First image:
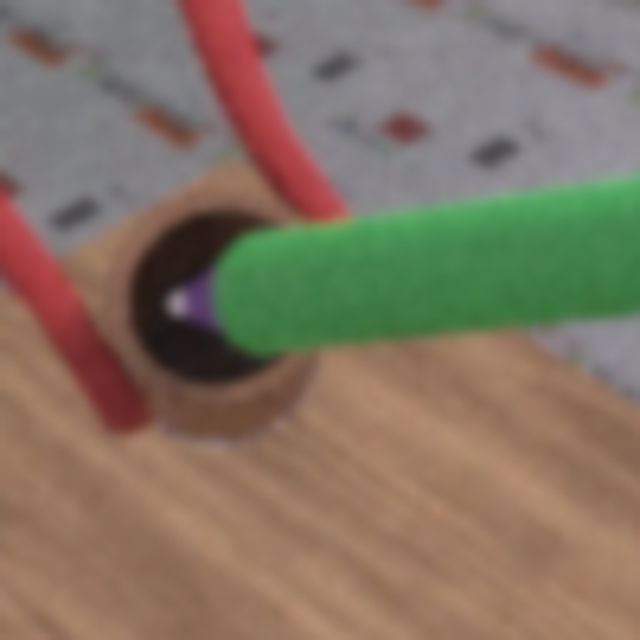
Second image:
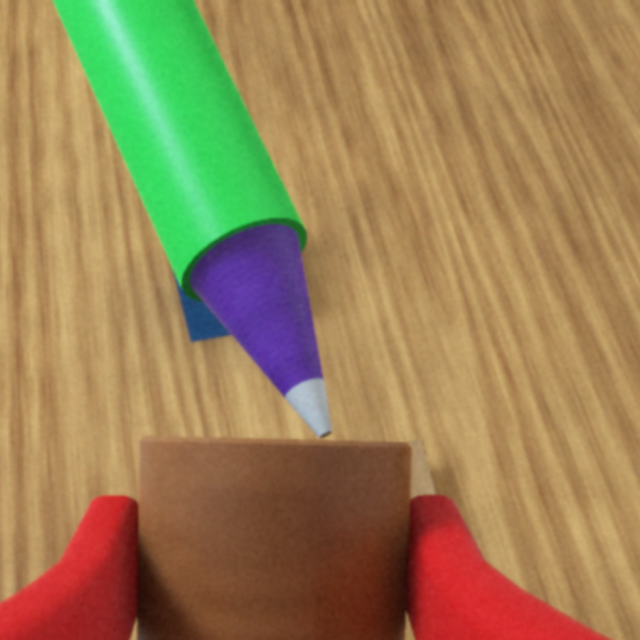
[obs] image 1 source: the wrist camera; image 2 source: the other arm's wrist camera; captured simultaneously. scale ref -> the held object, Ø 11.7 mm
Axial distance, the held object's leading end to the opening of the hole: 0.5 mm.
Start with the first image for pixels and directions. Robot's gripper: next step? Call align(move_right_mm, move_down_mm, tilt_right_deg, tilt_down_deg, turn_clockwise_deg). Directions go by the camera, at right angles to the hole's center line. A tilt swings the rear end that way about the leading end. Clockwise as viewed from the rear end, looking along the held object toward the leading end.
align(4.3, -1.0, -32, -1, 0)
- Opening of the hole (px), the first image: (219, 296)
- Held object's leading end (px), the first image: (175, 304)
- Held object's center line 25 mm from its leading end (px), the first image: (312, 287)
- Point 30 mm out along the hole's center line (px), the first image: (216, 254)
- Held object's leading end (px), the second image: (325, 434)
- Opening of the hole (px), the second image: (275, 439)
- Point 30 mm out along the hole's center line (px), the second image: (284, 66)
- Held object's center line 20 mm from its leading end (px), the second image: (231, 234)
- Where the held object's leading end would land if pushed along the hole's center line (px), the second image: (325, 440)
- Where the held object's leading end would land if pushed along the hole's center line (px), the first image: (175, 305)

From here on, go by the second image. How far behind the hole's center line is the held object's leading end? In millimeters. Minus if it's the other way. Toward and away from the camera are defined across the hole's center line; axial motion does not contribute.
-2

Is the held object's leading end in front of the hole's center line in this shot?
Yes
